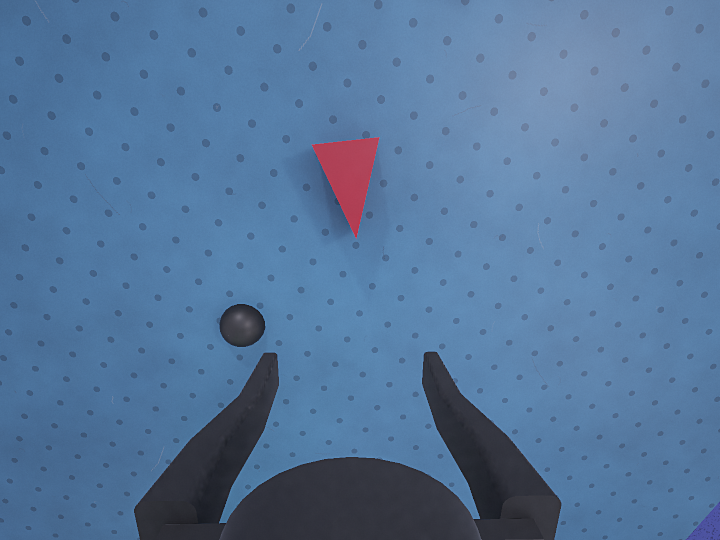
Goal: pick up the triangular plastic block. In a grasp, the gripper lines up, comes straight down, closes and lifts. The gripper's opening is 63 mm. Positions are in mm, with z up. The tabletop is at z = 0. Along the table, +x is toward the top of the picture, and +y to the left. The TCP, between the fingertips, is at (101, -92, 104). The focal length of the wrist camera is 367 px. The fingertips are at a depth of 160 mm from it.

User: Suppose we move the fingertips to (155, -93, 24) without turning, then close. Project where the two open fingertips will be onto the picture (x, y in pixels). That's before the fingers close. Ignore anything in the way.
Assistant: (299, 217) and (403, 218)

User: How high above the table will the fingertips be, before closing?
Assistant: 24 mm

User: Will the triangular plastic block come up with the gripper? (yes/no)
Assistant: yes

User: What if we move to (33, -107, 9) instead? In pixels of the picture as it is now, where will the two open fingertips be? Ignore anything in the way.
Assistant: (329, 381) and (414, 380)

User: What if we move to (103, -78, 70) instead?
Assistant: (263, 330) and (384, 330)

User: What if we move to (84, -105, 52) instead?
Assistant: (319, 347) and (426, 346)

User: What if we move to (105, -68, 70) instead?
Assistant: (243, 327) and (364, 327)
